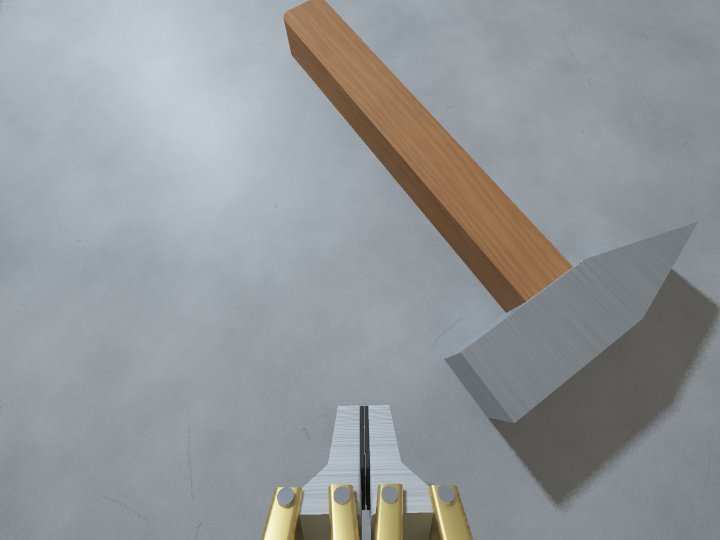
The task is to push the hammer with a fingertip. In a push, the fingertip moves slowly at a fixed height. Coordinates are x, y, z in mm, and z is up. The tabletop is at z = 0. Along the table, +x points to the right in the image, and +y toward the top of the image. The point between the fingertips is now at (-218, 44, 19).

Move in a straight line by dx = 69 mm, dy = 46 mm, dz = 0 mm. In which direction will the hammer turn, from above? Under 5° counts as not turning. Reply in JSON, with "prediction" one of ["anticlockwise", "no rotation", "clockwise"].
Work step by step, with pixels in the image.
The push goes from (364, 427) to (536, 302).
In the image, it goes mostly right.
The center of mass is at (540, 299). Projected to the push's height, it's at (546, 296).
The push's line passes through the center of mass.
Pushing right, through the center of mass, slides it with almost no turn.
Answer: {"prediction": "no rotation"}
